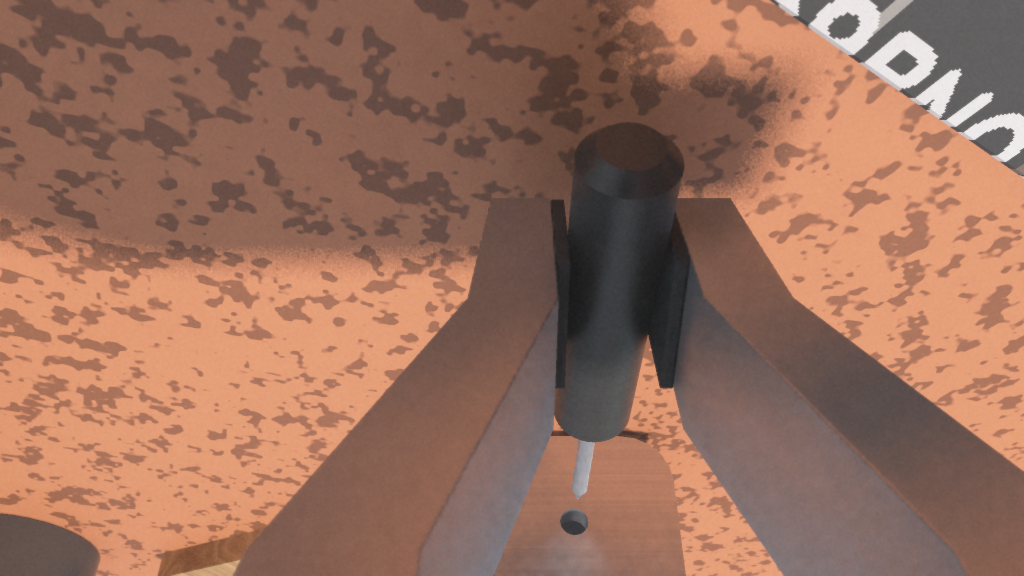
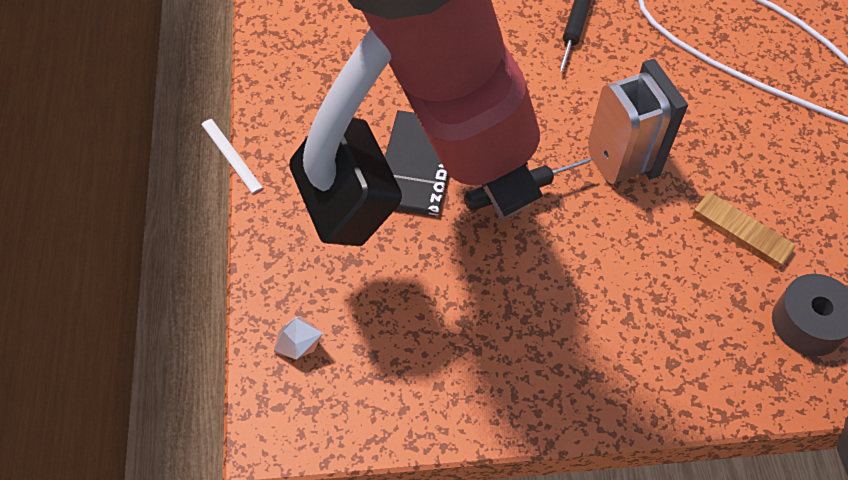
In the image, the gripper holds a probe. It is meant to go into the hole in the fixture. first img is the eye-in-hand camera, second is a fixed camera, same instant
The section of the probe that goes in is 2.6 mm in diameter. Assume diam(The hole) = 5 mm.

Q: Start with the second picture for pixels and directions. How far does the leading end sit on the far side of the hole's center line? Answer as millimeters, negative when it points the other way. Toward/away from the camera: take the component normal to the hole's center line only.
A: 0.8
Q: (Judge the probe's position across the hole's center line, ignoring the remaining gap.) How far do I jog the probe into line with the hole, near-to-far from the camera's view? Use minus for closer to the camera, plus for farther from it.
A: -0.8 mm
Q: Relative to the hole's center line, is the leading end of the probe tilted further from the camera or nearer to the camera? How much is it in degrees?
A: 0°
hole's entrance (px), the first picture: (574, 521)
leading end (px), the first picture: (578, 498)
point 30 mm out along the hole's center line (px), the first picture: (586, 436)
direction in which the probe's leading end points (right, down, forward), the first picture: [-0.01, 0.63, 0.78]
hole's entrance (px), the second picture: (606, 154)
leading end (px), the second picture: (593, 158)
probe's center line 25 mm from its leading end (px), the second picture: (554, 172)
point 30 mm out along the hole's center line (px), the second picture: (559, 170)
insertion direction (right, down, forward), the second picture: [0.92, -0.33, 0.21]
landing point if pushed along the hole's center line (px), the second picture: (605, 154)
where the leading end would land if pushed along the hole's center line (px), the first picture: (575, 517)
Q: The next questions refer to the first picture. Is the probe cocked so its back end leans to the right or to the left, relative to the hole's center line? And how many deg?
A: 0°
